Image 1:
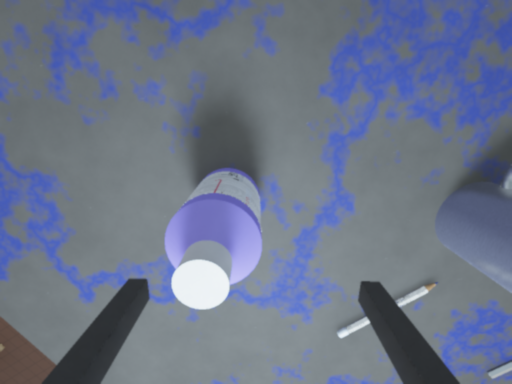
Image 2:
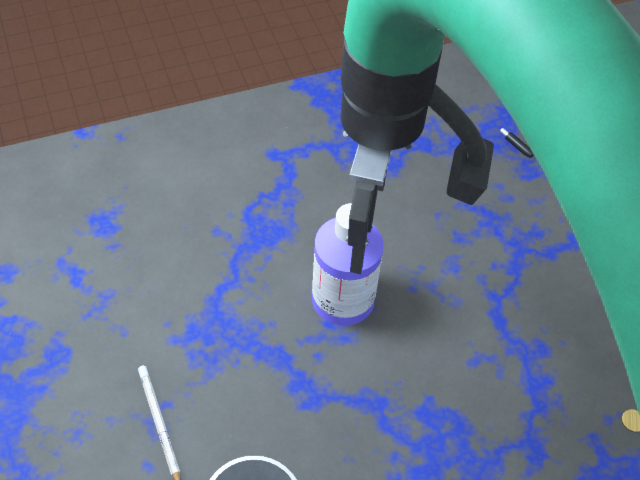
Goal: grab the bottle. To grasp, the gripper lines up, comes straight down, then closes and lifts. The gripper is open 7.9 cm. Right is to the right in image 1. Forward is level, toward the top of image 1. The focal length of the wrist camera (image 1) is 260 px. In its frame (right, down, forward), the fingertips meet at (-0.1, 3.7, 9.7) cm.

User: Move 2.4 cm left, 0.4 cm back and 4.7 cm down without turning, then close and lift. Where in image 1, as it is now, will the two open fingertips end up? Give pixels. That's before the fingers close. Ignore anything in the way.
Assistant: (140, 239) and (283, 241)

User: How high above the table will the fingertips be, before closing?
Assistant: 11.2 cm

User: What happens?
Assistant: It slips out of the fingers as they lift.

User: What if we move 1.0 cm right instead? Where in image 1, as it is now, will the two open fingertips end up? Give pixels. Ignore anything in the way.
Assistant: (176, 289) and (386, 291)

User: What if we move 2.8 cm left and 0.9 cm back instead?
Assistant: (79, 308) and (284, 310)

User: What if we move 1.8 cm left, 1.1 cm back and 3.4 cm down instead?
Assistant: (143, 263) and (297, 265)

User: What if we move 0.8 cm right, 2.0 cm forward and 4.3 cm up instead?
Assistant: (91, 344) and (497, 349)

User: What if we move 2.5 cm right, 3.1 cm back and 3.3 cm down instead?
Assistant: (227, 298) and (376, 299)

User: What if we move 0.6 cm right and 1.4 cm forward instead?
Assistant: (161, 257) and (380, 259)

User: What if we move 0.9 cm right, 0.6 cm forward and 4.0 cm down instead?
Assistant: (195, 229) and (349, 231)

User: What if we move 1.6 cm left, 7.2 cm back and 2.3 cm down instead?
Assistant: (152, 375) and (298, 376)
